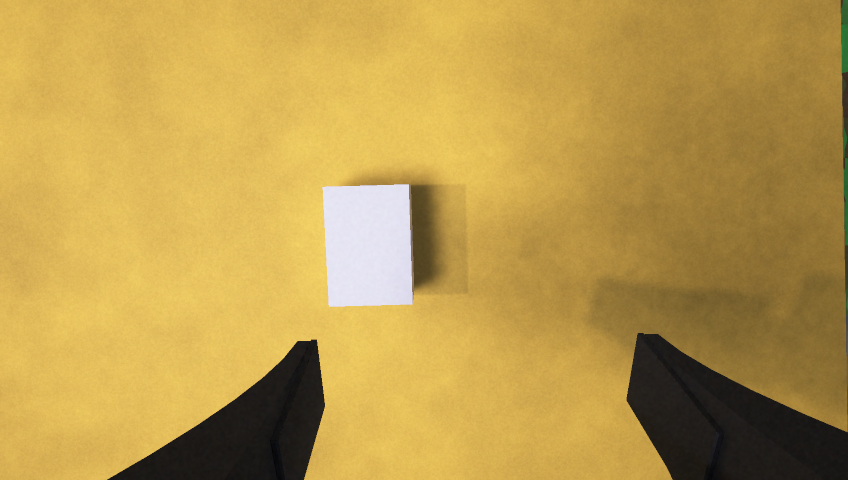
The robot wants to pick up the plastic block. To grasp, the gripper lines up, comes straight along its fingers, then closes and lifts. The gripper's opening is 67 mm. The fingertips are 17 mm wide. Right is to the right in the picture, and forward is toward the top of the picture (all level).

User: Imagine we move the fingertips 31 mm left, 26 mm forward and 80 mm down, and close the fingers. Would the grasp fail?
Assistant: No.

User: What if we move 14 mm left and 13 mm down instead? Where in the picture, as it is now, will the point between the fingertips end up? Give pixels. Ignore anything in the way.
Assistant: [411, 349]

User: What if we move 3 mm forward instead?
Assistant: [476, 358]
